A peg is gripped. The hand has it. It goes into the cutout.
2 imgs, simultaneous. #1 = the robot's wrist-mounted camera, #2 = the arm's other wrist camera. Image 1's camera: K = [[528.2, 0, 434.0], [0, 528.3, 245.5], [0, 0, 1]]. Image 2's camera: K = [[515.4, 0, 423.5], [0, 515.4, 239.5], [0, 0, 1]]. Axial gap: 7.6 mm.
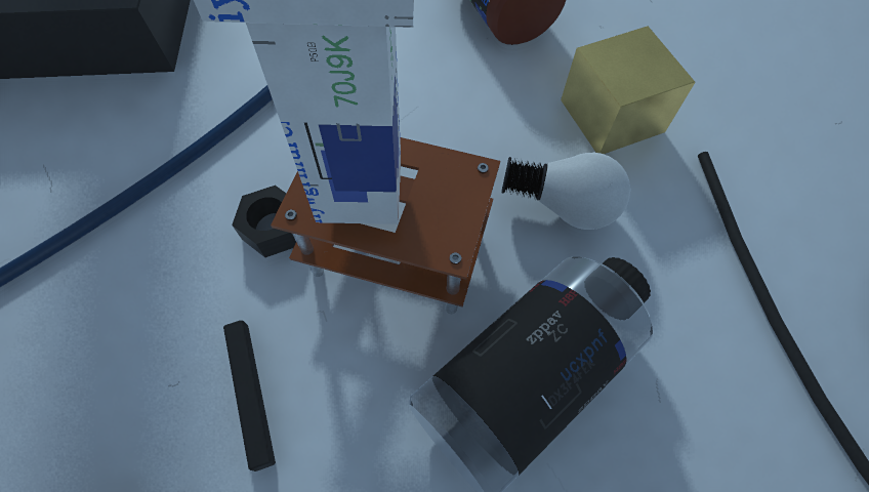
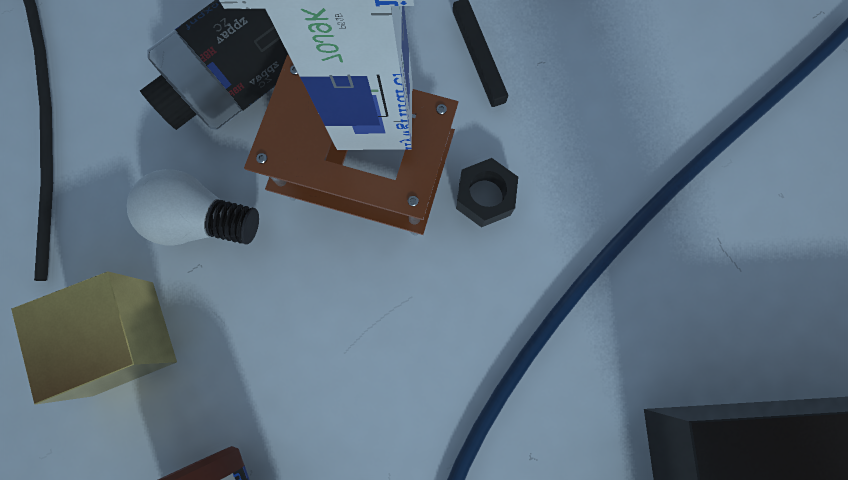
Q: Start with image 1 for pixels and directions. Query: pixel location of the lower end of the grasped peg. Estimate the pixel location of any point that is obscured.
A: [360, 189]

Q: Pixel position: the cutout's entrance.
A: [370, 189]

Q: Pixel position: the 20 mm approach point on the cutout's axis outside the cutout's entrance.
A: [363, 156]

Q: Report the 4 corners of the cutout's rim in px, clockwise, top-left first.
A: [347, 150], [419, 167], [395, 232], [318, 212]

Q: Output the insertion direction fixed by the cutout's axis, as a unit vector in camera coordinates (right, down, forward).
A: [0.00, 0.45, 0.89]

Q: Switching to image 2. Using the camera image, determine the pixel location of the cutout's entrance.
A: [370, 136]

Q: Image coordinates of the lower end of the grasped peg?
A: [375, 115]

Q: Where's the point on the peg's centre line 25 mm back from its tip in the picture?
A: [365, 81]

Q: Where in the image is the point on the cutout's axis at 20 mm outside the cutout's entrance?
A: [365, 113]

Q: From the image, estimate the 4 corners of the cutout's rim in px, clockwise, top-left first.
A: [347, 94], [416, 113], [395, 180], [324, 160]

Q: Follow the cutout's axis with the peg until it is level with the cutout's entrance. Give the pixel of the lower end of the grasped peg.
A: [377, 124]

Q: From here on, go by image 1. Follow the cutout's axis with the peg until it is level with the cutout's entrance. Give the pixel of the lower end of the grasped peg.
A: [362, 201]

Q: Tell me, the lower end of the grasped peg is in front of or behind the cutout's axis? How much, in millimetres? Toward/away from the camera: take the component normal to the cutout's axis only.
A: 4 mm in front

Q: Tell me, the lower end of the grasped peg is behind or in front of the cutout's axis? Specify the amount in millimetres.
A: 4 mm in front

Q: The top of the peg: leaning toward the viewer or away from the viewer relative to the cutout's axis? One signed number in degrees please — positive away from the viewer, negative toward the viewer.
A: -1

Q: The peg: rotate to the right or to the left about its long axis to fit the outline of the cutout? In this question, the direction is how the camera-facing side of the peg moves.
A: left

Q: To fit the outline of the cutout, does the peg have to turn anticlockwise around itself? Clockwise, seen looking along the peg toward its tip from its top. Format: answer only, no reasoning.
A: no

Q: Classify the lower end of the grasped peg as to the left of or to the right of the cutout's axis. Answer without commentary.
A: left

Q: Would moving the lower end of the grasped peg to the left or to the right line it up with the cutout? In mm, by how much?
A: 3 mm right

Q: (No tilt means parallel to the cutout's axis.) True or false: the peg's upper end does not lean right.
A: false

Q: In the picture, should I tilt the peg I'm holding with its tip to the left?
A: No

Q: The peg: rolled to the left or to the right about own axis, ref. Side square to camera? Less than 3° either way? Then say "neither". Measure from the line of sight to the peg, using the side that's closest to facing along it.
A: left
